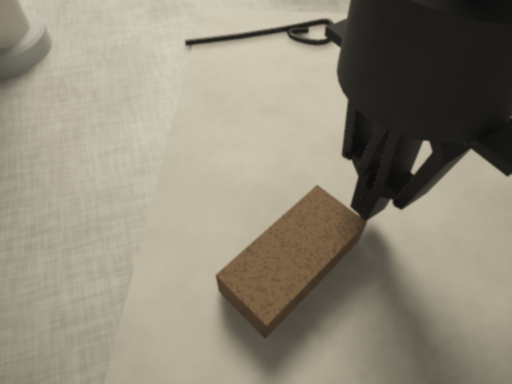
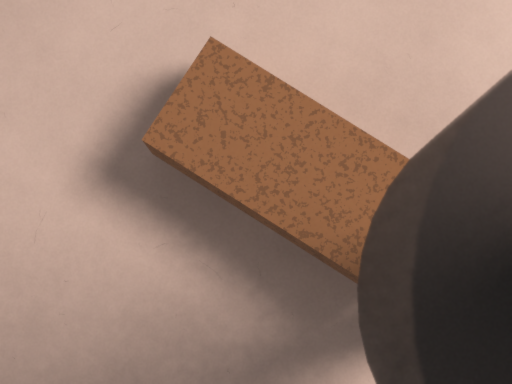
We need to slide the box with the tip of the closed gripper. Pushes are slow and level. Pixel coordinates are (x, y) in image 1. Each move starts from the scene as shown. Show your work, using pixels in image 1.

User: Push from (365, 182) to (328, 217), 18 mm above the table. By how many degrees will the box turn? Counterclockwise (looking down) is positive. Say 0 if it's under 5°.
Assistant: Center of mass: (292, 256)
Looking along the push, its line passes 1 mm right of the center of mass.
That leaves almost no lever to turn it.
Answer: 0

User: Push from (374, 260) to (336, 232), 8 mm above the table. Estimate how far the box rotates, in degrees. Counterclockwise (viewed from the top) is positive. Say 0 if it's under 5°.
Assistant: Center of mass: (292, 256)
Looking along the push, its line passes 37 mm right of the center of mass.
Pushing on the right turns it counterclockwise.
Answer: 21
